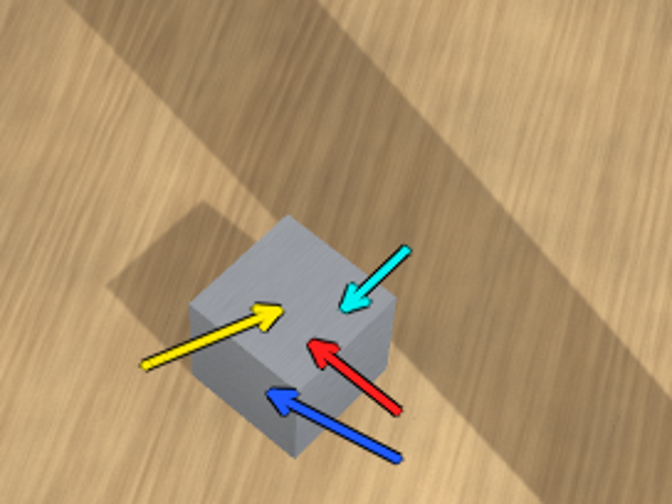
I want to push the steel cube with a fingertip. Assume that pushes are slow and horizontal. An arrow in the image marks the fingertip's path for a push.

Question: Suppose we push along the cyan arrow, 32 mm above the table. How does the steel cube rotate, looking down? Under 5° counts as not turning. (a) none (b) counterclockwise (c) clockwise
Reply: c
